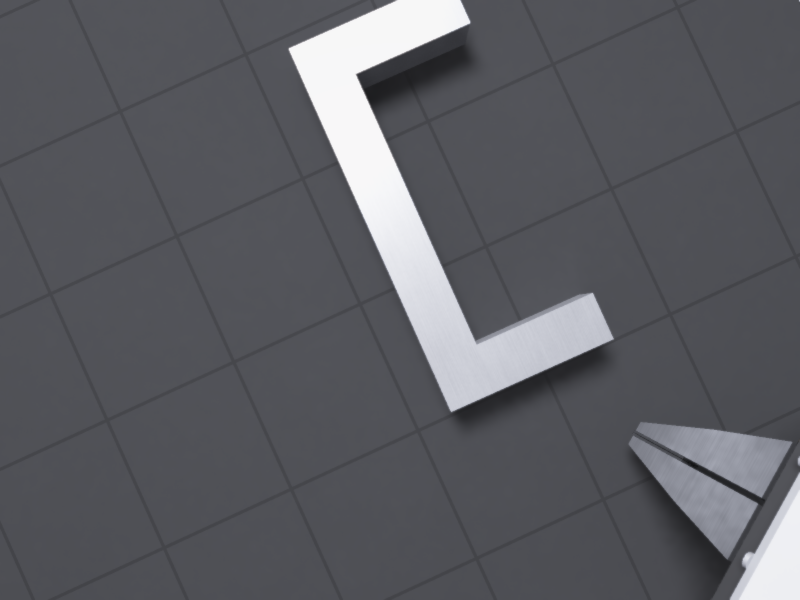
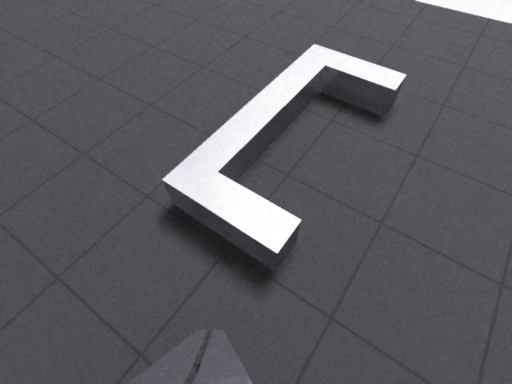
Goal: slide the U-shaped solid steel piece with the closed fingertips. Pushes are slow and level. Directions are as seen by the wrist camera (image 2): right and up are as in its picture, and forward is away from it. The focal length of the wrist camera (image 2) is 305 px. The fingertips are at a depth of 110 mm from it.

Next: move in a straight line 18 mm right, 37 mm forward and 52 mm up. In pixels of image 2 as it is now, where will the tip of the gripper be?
[260, 197]

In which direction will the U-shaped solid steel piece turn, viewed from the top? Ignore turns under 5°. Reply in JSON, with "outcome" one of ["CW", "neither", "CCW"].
{"outcome": "neither"}

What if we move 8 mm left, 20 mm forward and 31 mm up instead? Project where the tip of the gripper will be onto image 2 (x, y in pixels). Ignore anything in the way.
[200, 248]

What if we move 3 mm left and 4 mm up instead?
[203, 334]
